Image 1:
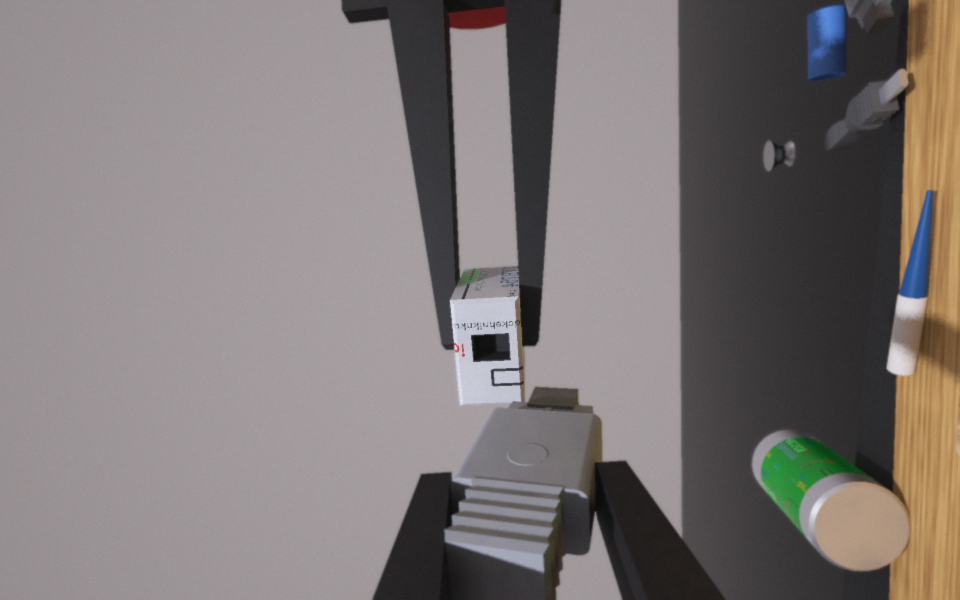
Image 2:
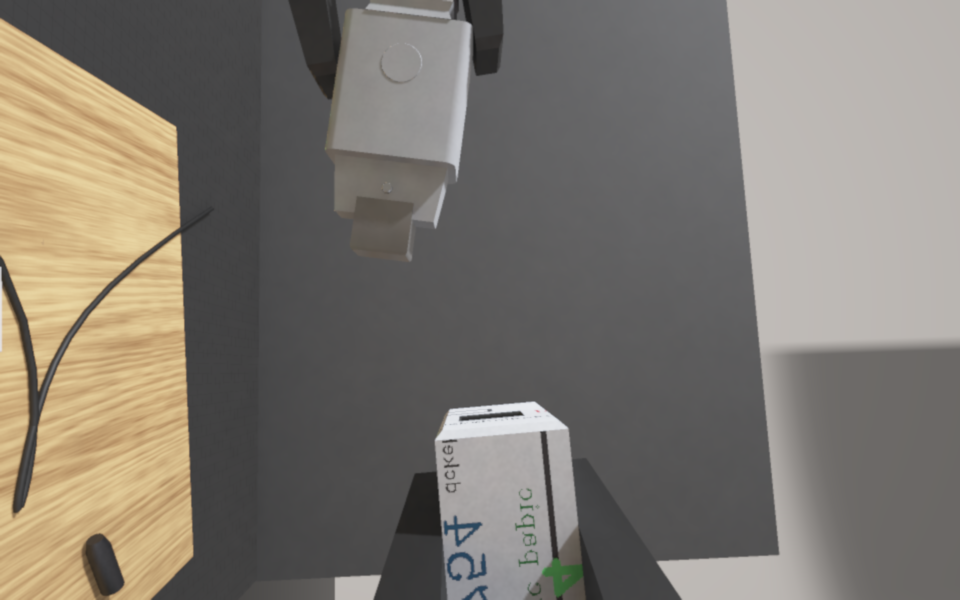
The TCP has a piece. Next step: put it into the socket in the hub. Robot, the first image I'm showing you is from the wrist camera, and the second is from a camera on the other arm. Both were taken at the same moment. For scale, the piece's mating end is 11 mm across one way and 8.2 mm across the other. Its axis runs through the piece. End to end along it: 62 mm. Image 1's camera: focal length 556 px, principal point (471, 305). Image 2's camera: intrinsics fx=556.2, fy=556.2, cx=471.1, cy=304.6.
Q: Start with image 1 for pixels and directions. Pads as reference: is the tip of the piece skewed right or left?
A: right
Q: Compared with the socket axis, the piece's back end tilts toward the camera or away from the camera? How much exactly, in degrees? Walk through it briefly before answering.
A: If it were straight, the piece would be seen about 26° from end-on
It's seen about 28° from end-on
Its back end leans 28 - 26 = 2° away from the camera, so its tip points toward the camera
Answer: away, 2°
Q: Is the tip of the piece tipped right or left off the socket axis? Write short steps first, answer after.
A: Tip at (557, 401)
50 mm back along its center line: (513, 530)
If it were straight, that would be at (574, 534)
The difference has a component of 60.9 px left
At about 5.89 px/mm, that's 60.9 / 5.89 = 10.3 mm
Its back end leans asin(10.3 / 50) = 12° that way, so its tip points right
Answer: right
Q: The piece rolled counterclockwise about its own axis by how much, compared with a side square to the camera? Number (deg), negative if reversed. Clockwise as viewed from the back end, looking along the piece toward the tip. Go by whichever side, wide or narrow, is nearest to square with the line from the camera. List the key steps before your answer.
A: Across its tip, its midline runs from (537, 400) to (577, 402)
Square to the camera, that would run from (537, 394) to (577, 408)
So it's rolled about 19° counterclockwise
Answer: 19
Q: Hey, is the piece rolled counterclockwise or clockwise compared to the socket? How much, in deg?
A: 0°
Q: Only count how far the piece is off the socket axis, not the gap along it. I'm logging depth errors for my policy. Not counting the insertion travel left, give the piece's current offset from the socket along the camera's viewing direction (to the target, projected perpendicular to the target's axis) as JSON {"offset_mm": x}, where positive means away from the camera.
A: {"offset_mm": 1.9}
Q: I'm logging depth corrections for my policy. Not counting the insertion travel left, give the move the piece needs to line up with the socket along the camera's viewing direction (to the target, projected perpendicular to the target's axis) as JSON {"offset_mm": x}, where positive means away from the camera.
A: {"offset_mm": -1.9}
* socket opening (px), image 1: (490, 347)
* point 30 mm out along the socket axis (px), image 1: (484, 388)
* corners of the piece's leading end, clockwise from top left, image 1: (536, 386), (577, 388), (578, 416), (537, 413)
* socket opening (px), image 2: (490, 415)
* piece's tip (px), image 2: (381, 255)
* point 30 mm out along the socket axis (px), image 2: (476, 257)
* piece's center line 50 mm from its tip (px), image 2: (414, 16)
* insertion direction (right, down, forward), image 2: [0.09, 0.99, -0.09]
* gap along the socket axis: 32.5 mm
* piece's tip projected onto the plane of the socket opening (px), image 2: (393, 422)
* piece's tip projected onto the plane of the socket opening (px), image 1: (551, 354)
